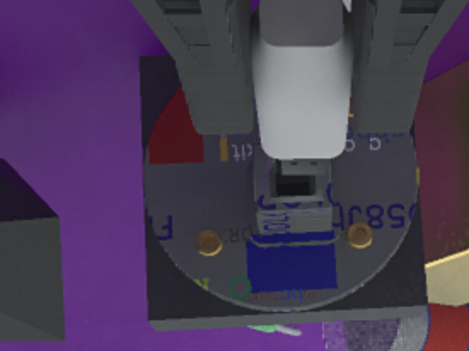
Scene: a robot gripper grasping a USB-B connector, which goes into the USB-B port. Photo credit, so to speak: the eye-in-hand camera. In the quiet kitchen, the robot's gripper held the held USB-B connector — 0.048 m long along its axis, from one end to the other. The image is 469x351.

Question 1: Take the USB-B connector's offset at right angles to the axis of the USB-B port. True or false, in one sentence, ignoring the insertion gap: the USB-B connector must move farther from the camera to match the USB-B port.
False, it must not move farther from the camera.
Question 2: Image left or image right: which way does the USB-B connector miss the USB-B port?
Image right
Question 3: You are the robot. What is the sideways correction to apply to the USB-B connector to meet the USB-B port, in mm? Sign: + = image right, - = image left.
-2.3 mm
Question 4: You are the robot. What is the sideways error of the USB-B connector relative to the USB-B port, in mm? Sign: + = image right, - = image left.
+2.3 mm
